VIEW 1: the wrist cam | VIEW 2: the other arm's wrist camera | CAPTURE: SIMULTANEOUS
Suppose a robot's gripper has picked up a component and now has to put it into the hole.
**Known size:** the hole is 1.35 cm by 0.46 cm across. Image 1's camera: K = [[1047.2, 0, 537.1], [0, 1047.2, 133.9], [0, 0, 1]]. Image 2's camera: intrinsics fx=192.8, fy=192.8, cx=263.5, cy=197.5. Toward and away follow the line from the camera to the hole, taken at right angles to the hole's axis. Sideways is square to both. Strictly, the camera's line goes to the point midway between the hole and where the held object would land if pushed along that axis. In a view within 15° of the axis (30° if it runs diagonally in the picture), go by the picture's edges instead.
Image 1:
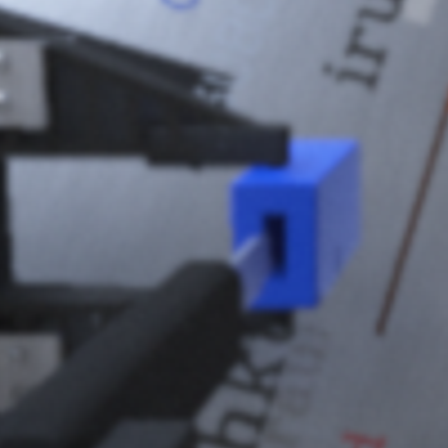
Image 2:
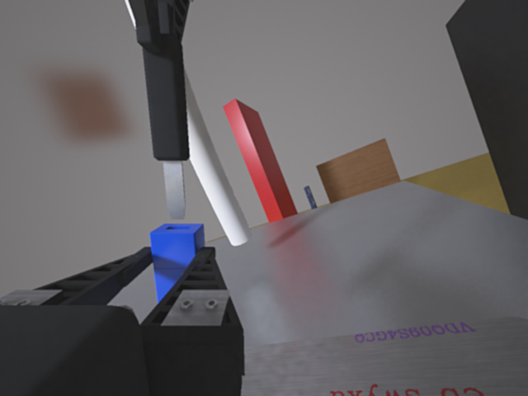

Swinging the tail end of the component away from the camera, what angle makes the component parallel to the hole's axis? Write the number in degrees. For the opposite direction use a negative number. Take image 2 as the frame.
0.0

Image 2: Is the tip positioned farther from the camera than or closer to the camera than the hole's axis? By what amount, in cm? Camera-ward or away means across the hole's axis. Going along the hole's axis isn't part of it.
0.0 cm

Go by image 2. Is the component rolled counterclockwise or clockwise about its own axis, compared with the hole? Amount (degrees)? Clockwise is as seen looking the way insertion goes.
0.0 degrees
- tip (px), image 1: (268, 253)
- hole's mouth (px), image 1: (274, 246)
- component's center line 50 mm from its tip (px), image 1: (179, 346)
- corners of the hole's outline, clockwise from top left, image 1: (262, 212), (285, 213), (287, 279), (264, 278)
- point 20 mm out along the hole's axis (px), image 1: (246, 275)
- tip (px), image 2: (177, 219)
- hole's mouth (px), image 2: (178, 227)
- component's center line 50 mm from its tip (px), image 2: (170, 131)
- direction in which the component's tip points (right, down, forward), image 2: [0.00, 0.98, 0.18]
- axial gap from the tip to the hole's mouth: 0.5 cm
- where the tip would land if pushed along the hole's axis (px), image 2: (178, 227)
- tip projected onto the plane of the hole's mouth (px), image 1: (274, 246)
